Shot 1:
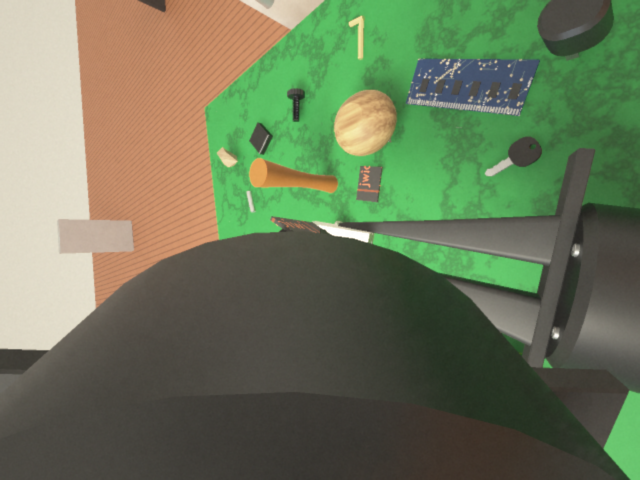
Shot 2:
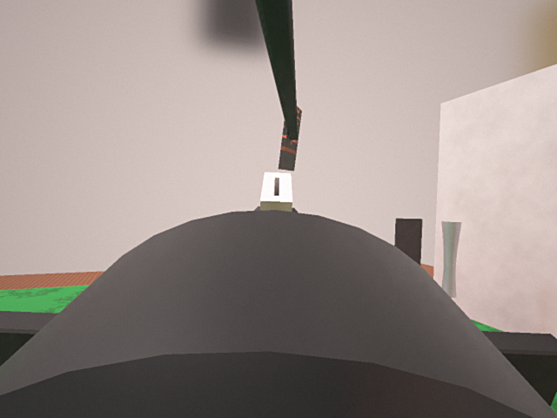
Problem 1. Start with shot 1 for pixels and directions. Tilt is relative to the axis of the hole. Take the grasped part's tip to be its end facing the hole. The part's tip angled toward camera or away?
toward
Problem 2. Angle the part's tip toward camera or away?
away
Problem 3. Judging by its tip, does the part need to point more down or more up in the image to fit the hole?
up
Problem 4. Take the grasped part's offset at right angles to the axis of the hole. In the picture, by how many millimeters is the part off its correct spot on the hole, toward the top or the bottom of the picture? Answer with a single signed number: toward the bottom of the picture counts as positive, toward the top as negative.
-5 mm
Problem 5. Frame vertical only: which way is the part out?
Toward the top
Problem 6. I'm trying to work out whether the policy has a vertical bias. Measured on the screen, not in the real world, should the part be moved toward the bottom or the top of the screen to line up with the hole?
Bottom
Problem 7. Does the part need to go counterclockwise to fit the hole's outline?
Yes
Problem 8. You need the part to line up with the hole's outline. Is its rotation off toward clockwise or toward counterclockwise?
It's off toward clockwise.
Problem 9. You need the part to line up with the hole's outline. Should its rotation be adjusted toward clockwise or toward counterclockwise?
It should be adjusted toward counterclockwise.
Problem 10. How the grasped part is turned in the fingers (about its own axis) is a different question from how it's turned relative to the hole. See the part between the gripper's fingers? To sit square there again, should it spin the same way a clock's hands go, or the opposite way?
It should spin the opposite way to a clock's hands, by 26°.
